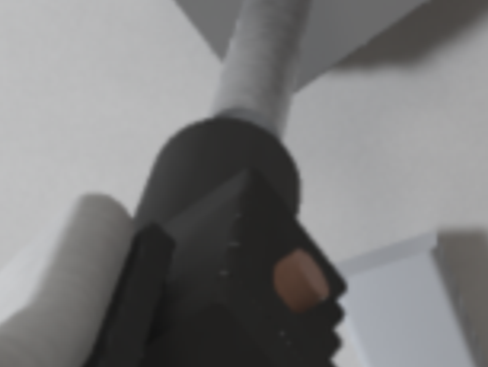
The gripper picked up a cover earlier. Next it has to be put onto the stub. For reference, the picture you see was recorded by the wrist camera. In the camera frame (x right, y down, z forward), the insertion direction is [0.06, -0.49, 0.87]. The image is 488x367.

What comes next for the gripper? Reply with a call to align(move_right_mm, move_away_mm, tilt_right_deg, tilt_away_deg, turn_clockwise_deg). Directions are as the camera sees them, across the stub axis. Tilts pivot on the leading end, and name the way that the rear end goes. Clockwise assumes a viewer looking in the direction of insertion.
align(0.2, 0.1, 0, 0, 0)
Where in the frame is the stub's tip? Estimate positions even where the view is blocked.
[240, 146]
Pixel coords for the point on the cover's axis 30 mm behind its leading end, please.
[183, 347]
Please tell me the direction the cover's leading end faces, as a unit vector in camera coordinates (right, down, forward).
[0.06, -0.49, 0.87]
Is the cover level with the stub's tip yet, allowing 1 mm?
No
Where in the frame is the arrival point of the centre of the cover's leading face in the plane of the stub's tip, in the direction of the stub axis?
[237, 144]
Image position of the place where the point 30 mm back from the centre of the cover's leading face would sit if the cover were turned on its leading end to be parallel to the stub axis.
[183, 346]
